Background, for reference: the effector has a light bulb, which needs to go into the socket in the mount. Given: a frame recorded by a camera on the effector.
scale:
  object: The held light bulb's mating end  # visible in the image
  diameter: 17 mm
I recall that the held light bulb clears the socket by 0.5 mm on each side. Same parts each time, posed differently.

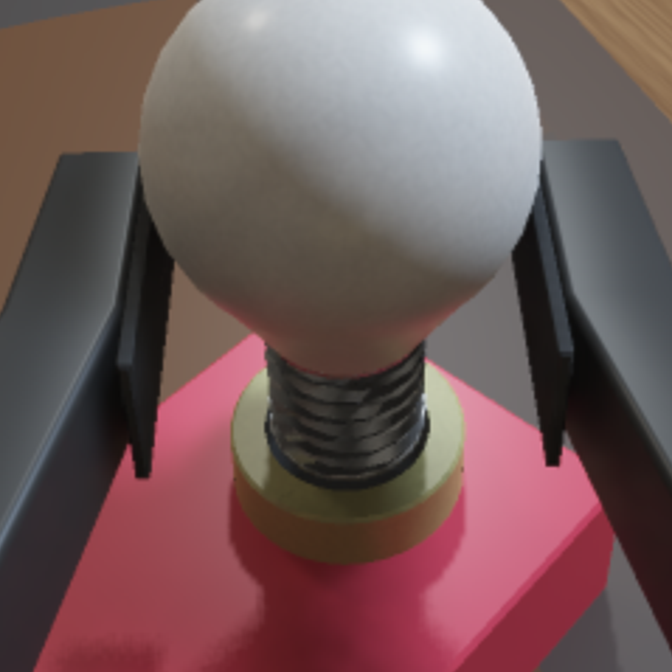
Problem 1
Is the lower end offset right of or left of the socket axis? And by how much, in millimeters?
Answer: 0.0 mm

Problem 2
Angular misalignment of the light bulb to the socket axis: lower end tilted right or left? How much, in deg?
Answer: 0.0°

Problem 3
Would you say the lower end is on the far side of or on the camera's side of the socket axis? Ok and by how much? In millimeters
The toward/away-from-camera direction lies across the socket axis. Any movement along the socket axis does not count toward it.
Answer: 0.0 mm

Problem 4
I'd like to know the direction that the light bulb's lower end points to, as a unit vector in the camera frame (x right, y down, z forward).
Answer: [0.01, 0.79, 0.62]

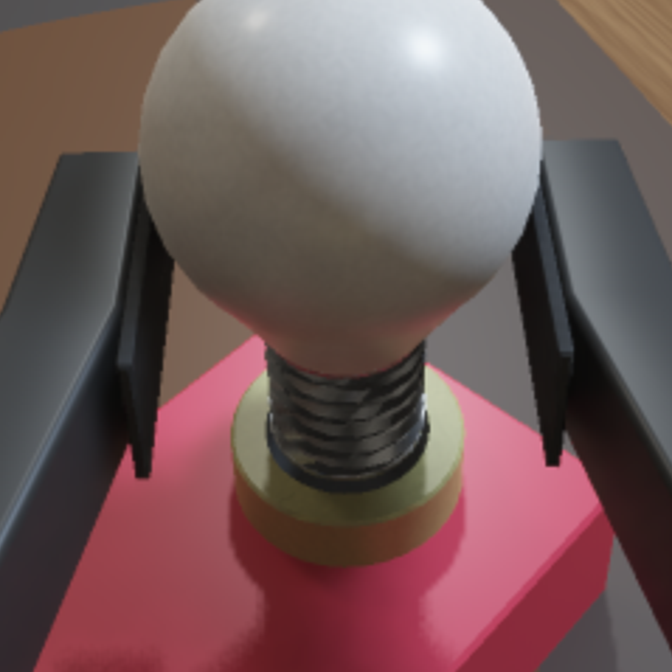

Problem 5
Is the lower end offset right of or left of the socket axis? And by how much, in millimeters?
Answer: 0.0 mm

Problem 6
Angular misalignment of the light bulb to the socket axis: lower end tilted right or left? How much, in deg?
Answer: 0.0°

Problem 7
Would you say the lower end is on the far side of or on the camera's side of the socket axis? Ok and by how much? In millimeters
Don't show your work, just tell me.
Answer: Camera's side, 0.2 mm

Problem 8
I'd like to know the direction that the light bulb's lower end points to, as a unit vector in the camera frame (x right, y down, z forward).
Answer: [0.01, 0.79, 0.62]

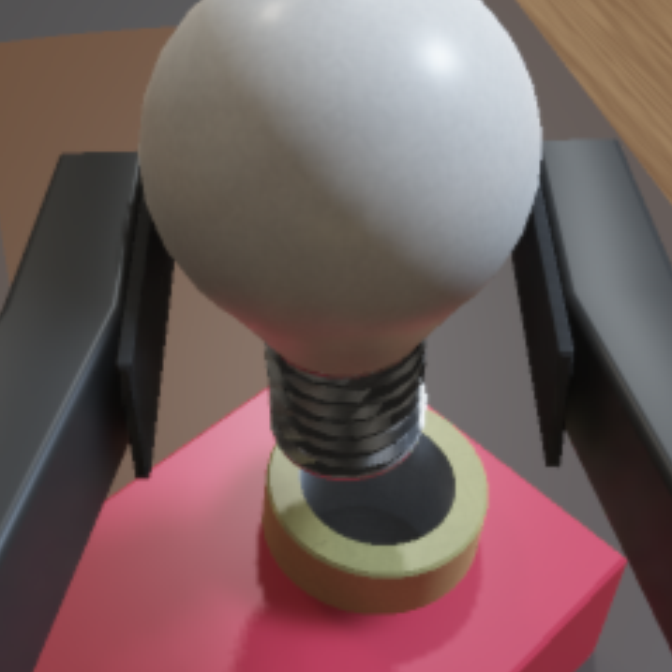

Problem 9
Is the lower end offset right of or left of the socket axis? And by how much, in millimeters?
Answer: Left, 4.4 mm

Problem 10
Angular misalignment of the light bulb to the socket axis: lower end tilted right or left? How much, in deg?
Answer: Right, 6.5°

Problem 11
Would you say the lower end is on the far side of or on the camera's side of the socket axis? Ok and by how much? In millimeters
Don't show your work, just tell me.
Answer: Camera's side, 1.8 mm

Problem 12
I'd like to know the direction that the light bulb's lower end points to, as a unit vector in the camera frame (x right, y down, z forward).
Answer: [0.01, 0.79, 0.62]

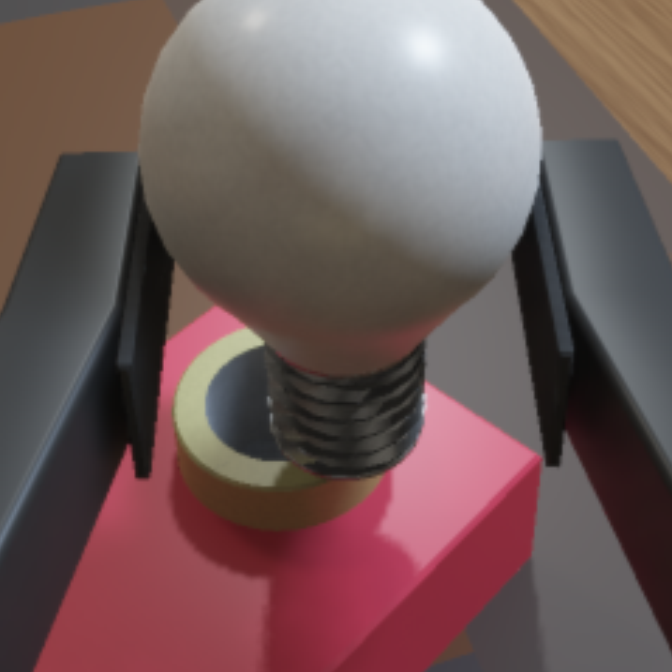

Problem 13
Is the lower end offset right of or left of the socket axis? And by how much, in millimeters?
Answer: Right, 7.1 mm

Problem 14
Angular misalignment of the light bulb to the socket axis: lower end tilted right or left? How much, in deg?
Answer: 0.0°

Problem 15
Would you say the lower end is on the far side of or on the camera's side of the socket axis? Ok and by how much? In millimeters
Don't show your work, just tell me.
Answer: Camera's side, 8.7 mm

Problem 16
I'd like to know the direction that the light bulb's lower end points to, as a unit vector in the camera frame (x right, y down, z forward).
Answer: [0.01, 0.79, 0.62]

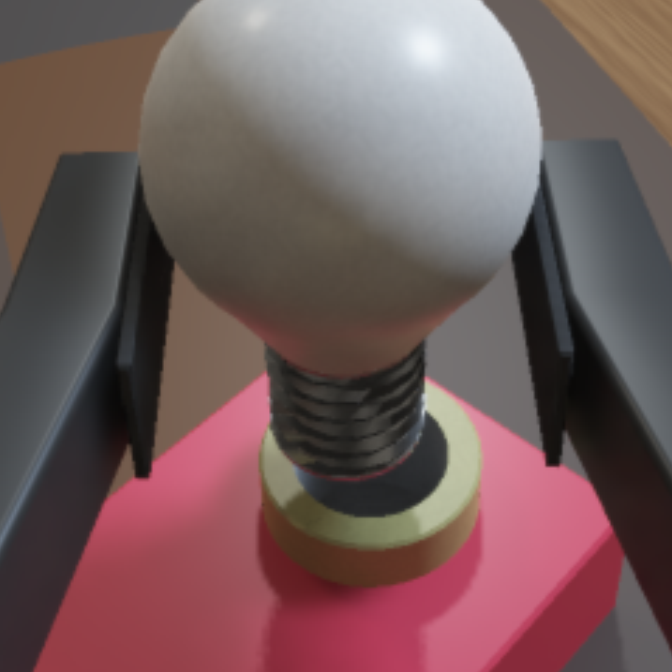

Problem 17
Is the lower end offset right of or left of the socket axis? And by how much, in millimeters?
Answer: Left, 2.5 mm

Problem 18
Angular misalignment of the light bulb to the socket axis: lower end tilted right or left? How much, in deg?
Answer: 0.0°

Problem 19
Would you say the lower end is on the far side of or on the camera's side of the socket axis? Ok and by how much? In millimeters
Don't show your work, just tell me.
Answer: Camera's side, 3.1 mm

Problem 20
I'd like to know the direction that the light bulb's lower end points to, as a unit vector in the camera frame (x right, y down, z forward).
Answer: [0.01, 0.79, 0.62]

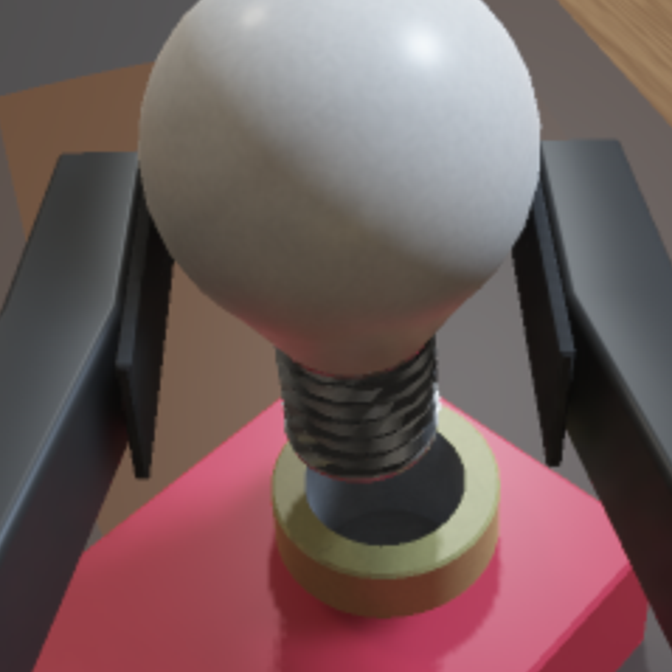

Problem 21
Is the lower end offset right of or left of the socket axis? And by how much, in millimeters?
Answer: Left, 2.2 mm

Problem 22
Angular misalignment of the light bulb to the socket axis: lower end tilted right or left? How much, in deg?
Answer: Right, 0.7°

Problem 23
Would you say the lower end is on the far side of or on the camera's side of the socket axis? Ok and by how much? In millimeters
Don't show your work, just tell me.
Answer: Far side, 0.9 mm

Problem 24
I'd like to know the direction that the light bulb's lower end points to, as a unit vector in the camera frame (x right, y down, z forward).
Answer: [0.05, 0.79, 0.61]

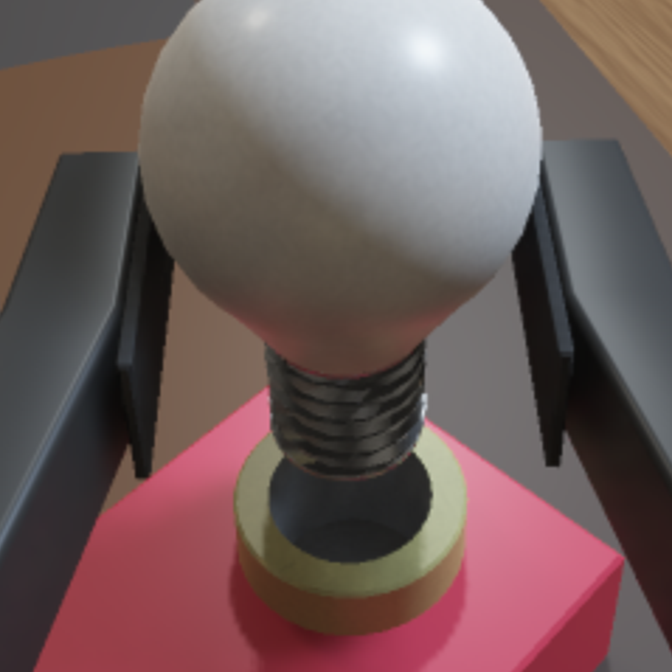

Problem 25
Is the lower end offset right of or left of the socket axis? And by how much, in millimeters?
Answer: Left, 0.1 mm

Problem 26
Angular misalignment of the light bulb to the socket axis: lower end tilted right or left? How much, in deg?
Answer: 0.0°

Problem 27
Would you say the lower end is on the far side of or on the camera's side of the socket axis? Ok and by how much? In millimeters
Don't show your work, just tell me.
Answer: Far side, 4.2 mm

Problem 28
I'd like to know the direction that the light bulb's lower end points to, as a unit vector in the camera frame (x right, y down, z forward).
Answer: [0.01, 0.79, 0.62]

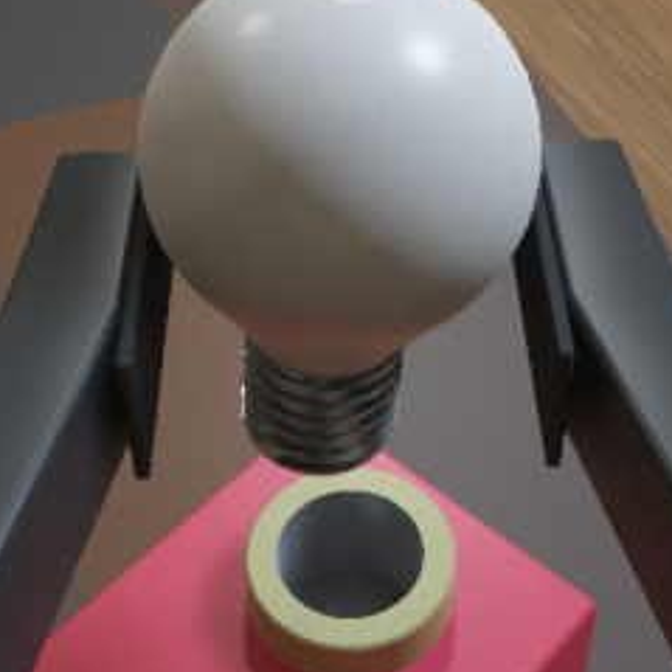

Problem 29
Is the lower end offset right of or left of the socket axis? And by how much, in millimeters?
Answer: Left, 3.1 mm

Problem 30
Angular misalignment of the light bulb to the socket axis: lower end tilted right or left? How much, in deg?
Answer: Left, 4.6°

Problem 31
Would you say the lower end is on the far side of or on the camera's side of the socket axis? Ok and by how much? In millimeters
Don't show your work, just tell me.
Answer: Camera's side, 0.1 mm

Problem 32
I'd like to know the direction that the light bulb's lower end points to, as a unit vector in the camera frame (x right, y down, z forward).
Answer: [-0.07, 0.76, 0.64]
